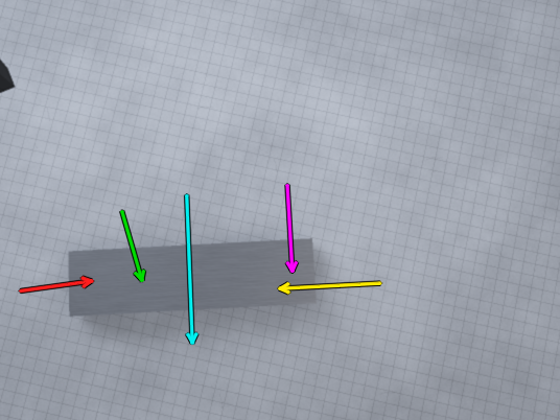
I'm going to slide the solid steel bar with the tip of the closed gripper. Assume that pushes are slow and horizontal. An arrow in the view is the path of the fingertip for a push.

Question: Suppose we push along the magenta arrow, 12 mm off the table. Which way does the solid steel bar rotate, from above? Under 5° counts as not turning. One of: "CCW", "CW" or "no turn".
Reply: CW
